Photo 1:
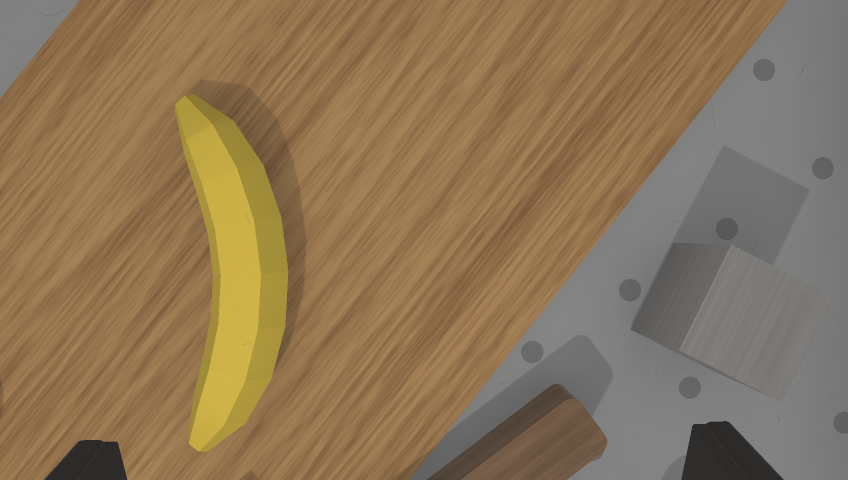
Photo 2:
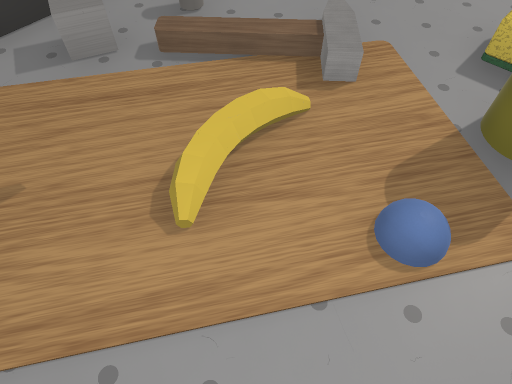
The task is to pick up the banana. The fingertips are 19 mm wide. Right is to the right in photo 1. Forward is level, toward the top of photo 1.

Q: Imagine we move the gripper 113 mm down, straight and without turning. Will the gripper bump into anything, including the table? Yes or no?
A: No

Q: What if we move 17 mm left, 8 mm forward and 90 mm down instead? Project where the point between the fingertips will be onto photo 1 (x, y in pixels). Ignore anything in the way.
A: [355, 329]
